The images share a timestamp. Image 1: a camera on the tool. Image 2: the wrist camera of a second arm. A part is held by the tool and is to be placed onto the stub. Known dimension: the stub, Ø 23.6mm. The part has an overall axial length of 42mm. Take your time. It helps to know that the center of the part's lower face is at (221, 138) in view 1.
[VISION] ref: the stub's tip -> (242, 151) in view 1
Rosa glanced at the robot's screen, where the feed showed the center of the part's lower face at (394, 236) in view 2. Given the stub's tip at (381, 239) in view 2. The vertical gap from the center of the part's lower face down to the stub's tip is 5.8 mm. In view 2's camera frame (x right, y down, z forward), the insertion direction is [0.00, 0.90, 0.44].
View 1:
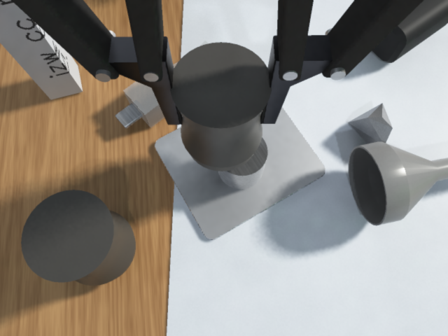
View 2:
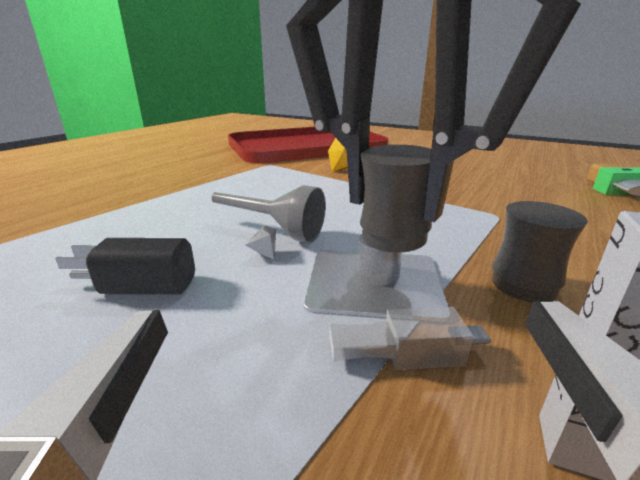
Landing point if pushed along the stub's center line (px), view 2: (393, 246)
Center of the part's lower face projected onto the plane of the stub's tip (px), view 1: (221, 142)
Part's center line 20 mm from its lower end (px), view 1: (221, 115)
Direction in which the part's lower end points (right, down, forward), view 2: [0.04, 0.88, 0.47]
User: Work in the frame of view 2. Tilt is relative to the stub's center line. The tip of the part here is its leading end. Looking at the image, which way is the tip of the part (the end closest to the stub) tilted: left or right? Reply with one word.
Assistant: right
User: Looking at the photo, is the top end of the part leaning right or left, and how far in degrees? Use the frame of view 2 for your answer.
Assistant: Left, 1.8°
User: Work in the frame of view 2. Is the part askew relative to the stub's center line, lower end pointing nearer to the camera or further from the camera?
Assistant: Further
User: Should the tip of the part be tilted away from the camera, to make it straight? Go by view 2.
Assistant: No
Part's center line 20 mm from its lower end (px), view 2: (396, 200)
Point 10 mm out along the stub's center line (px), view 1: (242, 142)
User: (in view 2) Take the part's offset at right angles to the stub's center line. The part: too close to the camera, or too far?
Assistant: Too close
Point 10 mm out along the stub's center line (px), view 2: (382, 222)
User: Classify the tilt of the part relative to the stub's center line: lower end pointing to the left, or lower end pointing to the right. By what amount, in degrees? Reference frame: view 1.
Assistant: 0.6 degrees left
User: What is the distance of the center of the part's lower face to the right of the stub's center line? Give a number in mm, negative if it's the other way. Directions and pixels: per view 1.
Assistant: -9
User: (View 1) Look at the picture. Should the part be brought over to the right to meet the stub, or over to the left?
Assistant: right
